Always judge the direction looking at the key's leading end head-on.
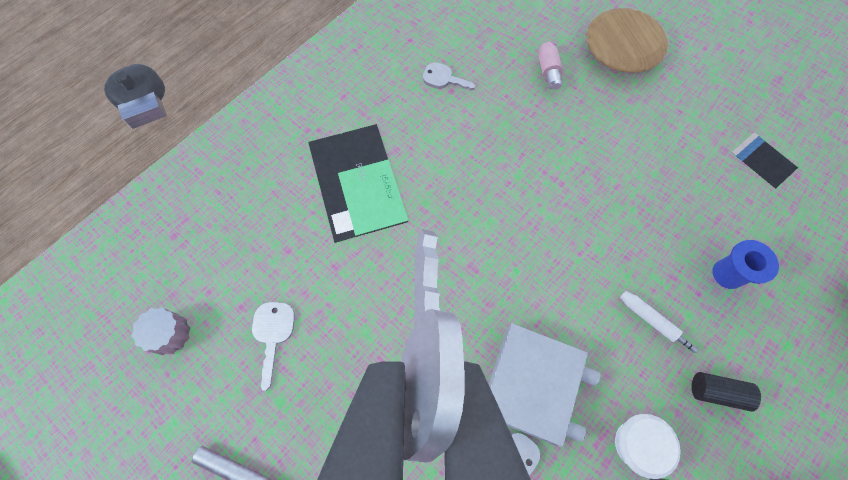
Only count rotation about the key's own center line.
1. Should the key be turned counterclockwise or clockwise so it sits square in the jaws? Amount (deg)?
19 deg clockwise
